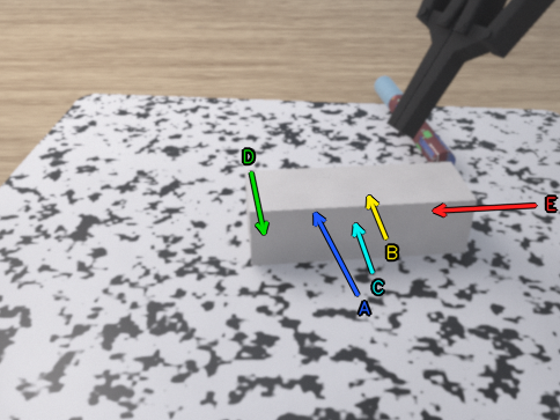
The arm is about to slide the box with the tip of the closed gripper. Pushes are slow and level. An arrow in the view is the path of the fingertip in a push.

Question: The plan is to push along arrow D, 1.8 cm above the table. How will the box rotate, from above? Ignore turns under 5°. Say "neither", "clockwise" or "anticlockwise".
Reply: anticlockwise

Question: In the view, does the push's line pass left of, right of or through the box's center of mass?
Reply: Left of it

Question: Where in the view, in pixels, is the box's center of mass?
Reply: (355, 211)

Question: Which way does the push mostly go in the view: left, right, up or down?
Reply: down
